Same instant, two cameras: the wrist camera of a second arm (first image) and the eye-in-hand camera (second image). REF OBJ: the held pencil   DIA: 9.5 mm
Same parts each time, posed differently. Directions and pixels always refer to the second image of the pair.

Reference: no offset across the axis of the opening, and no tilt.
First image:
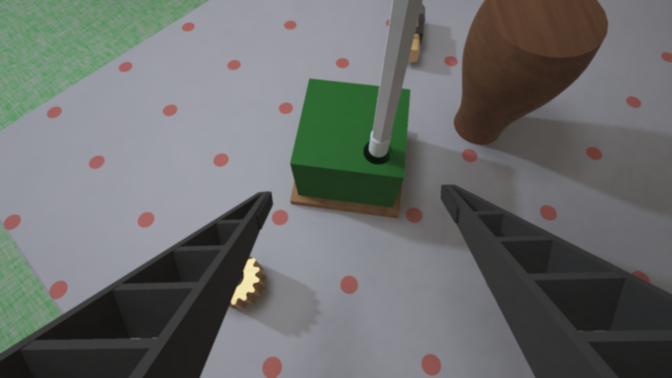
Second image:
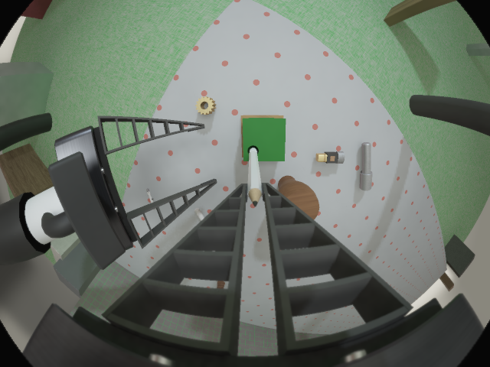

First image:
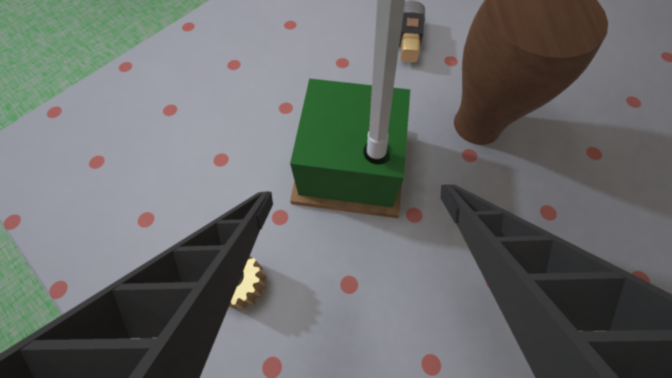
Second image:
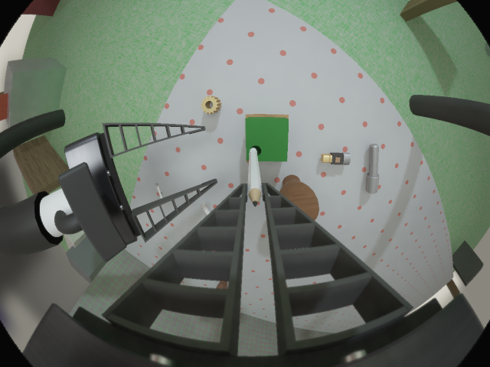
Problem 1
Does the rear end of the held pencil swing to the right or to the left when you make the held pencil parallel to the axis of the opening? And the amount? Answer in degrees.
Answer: 5° left
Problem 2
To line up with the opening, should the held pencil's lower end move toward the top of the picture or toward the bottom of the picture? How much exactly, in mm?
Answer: 1 mm down
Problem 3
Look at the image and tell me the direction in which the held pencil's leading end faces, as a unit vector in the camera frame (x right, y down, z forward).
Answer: [0.04, -0.38, 0.92]
